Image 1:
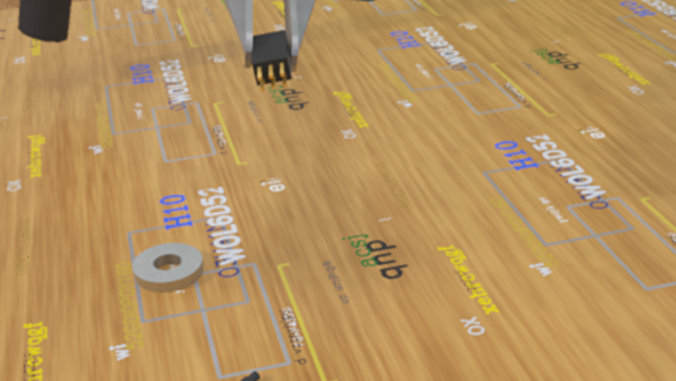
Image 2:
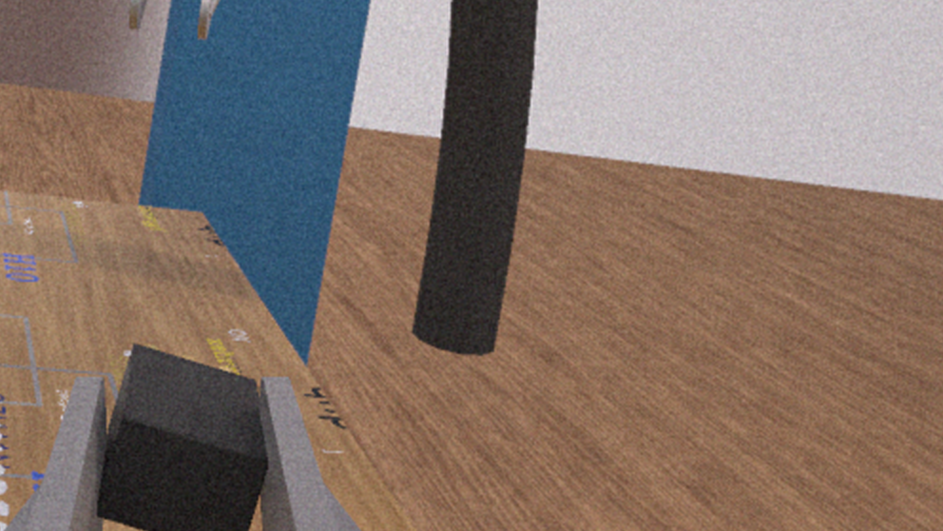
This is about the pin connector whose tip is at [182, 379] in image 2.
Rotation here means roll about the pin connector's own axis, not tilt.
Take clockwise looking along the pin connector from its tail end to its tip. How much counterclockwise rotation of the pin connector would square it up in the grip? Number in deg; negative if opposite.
16.9
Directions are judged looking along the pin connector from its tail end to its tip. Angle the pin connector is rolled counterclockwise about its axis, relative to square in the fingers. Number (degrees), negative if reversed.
-16.9
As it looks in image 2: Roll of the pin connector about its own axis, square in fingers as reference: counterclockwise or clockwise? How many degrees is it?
clockwise, 16.9°
